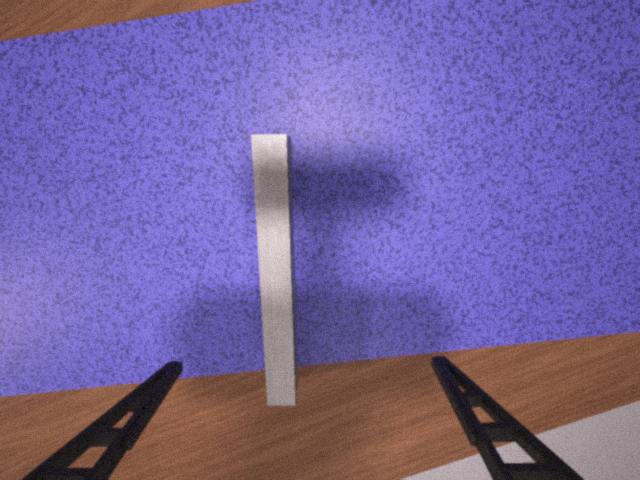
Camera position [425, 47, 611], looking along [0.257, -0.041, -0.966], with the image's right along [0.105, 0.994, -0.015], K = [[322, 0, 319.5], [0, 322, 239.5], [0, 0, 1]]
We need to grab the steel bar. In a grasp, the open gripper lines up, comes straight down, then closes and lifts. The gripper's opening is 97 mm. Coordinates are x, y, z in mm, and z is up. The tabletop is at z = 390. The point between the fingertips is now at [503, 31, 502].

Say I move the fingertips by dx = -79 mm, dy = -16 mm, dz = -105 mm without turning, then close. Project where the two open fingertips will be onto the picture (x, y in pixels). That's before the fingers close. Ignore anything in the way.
[202, 159] and [352, 155]

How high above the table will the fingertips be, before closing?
7 mm

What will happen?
It swings in the fingers, since they grip too far from its center of mass.
